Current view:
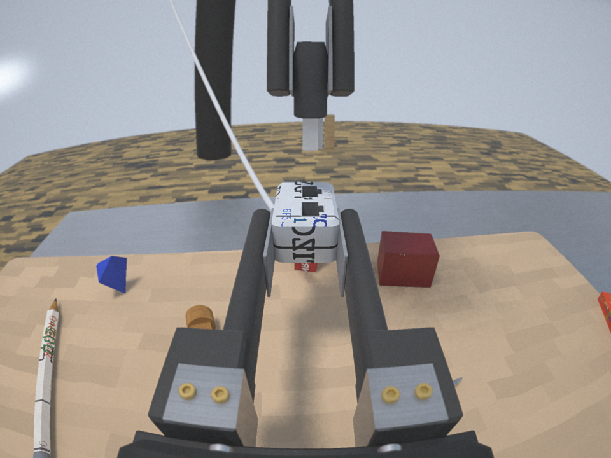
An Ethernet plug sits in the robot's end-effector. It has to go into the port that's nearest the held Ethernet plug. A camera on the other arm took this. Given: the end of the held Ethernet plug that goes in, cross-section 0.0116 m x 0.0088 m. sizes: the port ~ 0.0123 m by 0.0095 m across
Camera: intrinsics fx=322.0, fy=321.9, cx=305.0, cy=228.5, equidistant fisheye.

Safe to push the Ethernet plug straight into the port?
Yes. It's lined up and straight, so guide it straight in.
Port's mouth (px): [309, 191]
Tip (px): [310, 147]
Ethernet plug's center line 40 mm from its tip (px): [310, 59]
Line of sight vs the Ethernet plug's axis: 72°
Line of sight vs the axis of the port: 64°
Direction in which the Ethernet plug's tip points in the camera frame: [0.00, 0.84, 0.54]
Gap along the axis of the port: 22.7 mm
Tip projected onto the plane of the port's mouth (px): [309, 191]
